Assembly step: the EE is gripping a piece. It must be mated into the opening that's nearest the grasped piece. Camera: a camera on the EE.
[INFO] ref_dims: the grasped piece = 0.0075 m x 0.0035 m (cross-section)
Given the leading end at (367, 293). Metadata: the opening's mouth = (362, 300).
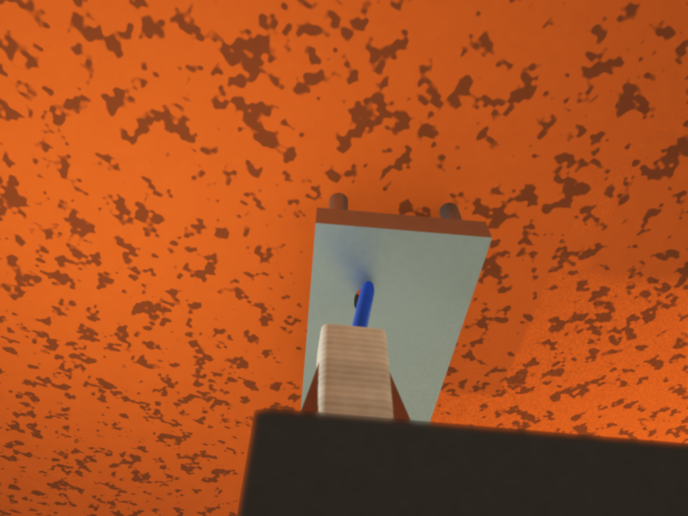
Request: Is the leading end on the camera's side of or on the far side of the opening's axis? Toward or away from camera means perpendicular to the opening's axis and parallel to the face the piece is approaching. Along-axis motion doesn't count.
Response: camera's side
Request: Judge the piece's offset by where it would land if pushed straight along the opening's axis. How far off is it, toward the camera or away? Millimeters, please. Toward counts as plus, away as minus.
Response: +2.8 mm
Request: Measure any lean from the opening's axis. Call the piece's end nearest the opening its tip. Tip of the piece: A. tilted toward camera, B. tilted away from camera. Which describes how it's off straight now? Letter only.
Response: B
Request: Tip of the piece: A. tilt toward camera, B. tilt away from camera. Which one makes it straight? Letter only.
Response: A
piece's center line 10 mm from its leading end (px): (361, 316)
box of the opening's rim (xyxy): [353, 287, 371, 312]
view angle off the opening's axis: 42°
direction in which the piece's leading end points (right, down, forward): [0.16, -0.49, 0.86]
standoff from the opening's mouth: 0.6 mm
